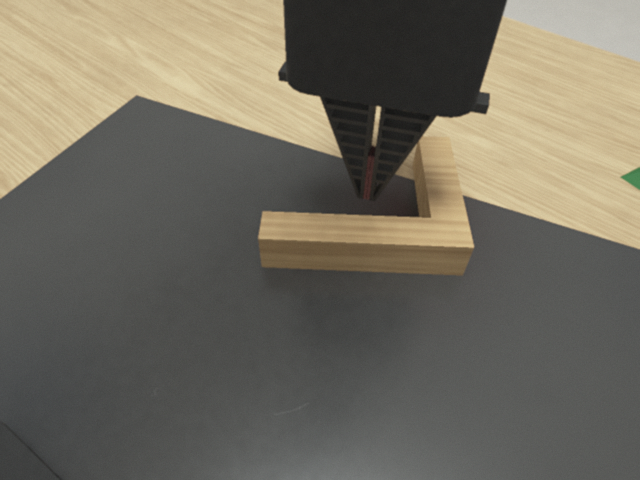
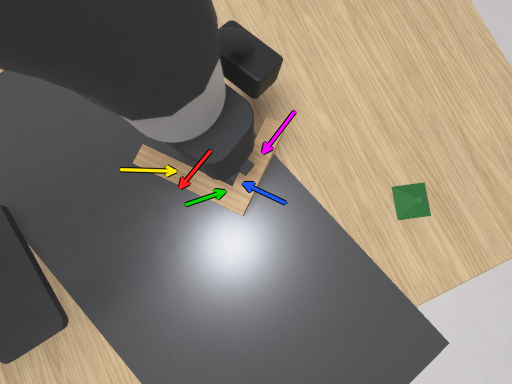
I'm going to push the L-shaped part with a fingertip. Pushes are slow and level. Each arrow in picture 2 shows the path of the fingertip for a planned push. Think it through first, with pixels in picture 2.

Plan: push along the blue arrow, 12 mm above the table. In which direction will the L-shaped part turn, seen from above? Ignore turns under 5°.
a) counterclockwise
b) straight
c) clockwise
Center of mass: (220, 172)
Path: (285, 202) to (244, 183)
The line of the push goes through the center of mass.
That leaves almost no lever to turn it.
Answer: b
